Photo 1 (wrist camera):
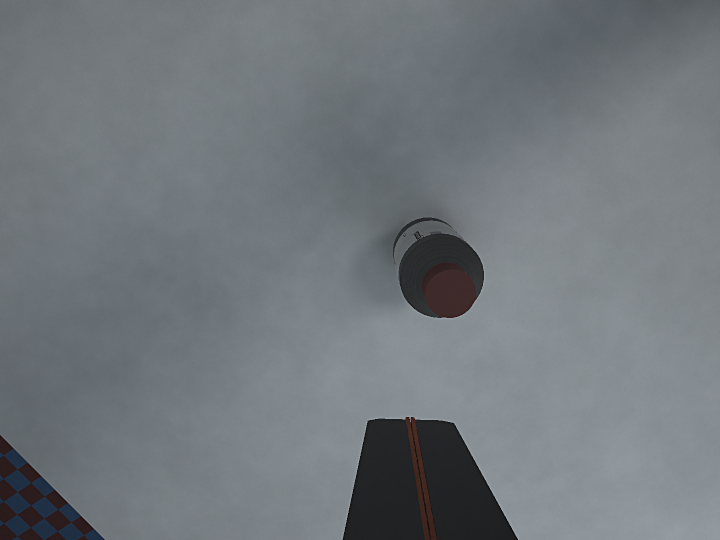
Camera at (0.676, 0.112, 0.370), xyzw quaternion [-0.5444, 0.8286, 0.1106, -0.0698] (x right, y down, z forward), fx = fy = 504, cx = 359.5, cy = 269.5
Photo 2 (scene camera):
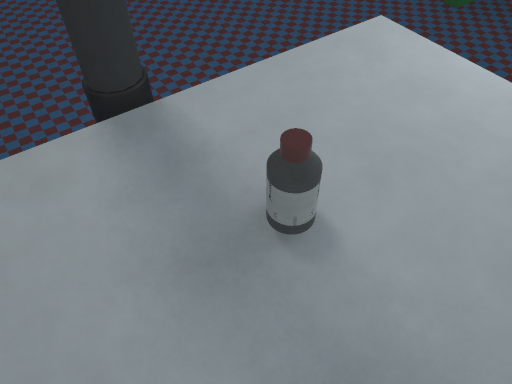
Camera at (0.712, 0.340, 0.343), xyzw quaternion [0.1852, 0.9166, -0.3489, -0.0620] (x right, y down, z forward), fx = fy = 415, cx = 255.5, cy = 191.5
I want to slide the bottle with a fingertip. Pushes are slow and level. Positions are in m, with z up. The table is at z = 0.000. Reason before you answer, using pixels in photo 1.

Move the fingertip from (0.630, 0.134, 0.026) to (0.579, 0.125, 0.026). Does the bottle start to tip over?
Center of mass: (435, 266)
Path: (360, 211) to (401, 272)
The push is 0.026 m up, and the edge of the base is 0.026 m past the center of mass.
Tipping takes table friction over about 1.0, and most tables have less.
Answer: No.
